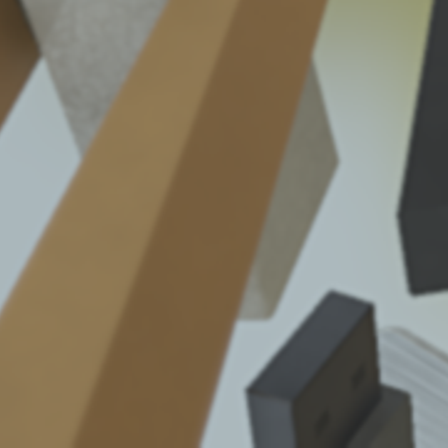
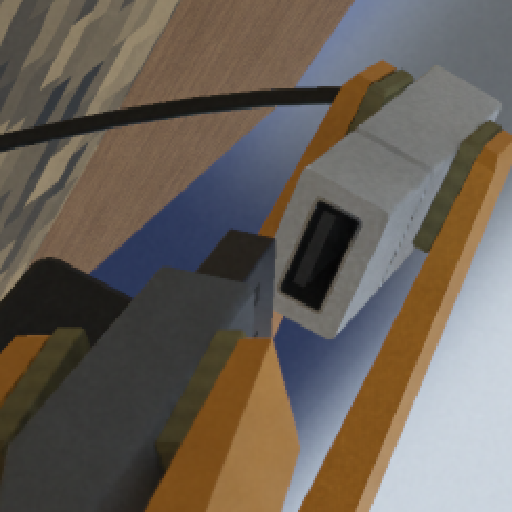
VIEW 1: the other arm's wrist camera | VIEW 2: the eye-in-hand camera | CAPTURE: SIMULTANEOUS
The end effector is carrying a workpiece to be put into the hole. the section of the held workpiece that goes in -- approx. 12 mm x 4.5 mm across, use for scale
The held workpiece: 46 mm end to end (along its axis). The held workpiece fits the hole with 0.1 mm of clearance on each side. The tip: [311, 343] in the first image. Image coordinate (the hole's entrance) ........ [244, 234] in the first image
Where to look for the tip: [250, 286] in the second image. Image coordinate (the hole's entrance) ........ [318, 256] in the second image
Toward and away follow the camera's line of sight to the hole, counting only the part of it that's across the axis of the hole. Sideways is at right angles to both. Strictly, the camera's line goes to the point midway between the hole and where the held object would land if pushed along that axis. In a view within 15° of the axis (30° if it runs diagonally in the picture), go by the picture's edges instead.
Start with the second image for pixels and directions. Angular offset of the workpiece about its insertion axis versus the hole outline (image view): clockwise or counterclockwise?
counterclockwise
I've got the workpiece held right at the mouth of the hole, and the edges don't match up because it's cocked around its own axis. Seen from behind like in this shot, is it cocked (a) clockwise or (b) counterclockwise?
b
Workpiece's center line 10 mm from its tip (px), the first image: [320, 426]
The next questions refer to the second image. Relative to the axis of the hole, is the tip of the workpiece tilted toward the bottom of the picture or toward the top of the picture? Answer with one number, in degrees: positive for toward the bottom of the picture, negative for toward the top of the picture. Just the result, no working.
-7
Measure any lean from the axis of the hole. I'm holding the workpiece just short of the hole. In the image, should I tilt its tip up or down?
Down
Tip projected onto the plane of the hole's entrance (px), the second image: [307, 236]
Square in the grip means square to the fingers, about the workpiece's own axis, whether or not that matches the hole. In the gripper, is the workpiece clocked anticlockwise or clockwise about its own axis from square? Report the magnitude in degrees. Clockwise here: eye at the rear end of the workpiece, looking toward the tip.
13° clockwise
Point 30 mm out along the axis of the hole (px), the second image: [186, 381]
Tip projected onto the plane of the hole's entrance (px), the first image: [275, 220]
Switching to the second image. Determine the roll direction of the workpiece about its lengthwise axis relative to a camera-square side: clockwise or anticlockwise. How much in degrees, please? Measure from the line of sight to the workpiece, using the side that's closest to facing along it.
27° anticlockwise
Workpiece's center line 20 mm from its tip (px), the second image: [173, 394]
